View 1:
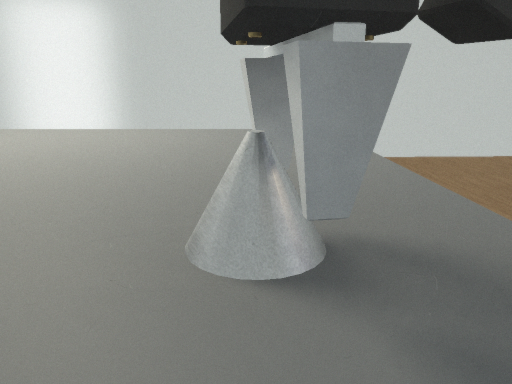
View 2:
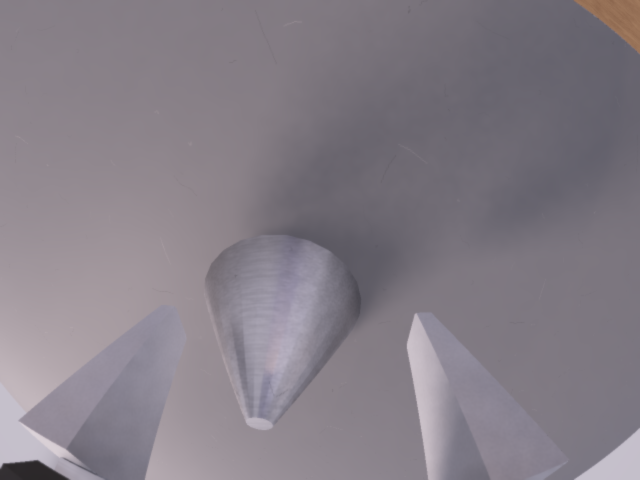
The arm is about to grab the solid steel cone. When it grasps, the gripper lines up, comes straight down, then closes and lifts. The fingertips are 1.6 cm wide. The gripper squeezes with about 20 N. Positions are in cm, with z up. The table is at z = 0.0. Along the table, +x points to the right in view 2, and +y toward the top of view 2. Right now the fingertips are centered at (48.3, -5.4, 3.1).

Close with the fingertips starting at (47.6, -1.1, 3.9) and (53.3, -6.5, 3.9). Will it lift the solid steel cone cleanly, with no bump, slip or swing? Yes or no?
No
